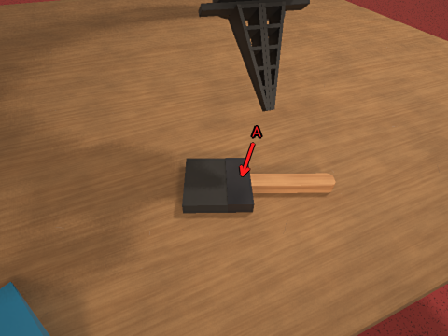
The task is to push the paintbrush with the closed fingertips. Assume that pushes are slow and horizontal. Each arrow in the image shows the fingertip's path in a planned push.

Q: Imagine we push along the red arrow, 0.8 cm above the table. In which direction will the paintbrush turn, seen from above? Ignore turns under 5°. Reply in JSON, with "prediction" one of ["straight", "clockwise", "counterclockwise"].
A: {"prediction": "straight"}
